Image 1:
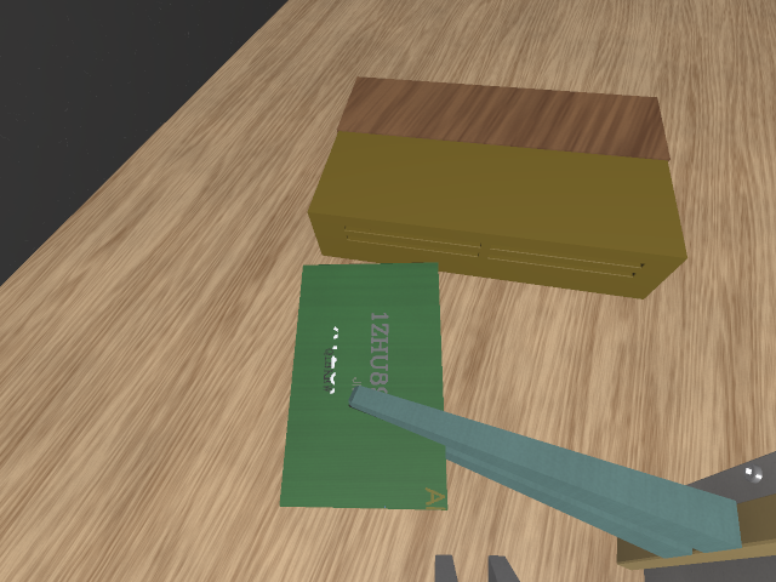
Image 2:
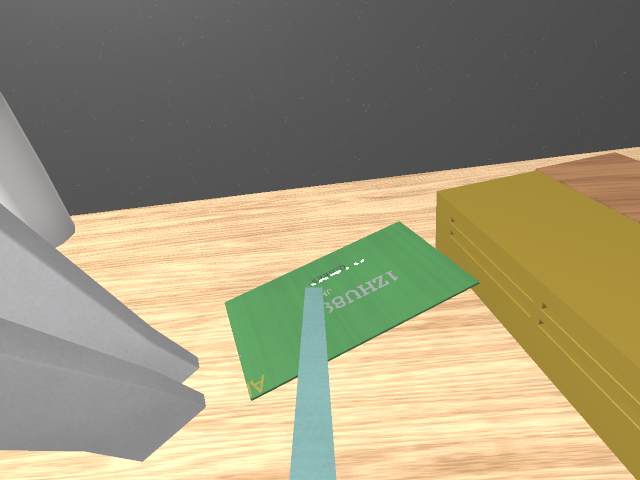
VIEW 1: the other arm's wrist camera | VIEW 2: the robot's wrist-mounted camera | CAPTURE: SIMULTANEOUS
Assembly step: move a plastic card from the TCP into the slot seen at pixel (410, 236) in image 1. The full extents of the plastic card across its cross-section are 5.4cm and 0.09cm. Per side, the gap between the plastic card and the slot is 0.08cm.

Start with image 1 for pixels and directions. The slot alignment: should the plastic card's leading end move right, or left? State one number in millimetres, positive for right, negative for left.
+13.4
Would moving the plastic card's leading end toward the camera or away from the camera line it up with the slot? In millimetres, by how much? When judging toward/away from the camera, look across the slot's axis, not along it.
Toward, 5.4 mm
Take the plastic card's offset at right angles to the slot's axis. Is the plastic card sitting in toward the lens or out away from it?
out
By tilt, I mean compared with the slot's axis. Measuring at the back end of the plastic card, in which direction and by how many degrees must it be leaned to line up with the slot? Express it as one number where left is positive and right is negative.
+11°
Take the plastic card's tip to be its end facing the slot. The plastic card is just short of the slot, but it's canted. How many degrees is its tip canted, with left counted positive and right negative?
+11°
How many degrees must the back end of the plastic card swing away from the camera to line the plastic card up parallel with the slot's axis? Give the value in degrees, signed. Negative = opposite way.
-7
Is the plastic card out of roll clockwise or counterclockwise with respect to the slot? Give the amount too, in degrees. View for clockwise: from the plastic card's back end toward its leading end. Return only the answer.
0°
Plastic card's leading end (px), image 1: (369, 263)
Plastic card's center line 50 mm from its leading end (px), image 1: (366, 392)
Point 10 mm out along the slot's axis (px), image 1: (406, 257)
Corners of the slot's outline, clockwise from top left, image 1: (343, 226), (481, 243), (480, 247), (344, 230)
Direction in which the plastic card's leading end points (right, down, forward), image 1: [0.01, -0.93, 0.36]
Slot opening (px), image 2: (485, 252)
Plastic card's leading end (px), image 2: (434, 247)
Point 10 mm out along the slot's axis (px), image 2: (459, 258)
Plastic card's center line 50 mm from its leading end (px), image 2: (323, 301)
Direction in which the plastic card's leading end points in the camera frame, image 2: [0.90, -0.41, 0.17]
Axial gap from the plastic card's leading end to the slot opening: 13.6 mm
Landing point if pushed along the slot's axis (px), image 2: (465, 240)
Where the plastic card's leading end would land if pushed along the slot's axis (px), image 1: (376, 236)
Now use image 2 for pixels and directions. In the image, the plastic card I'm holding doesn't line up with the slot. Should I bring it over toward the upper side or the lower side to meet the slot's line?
lower
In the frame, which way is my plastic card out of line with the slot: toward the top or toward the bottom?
top
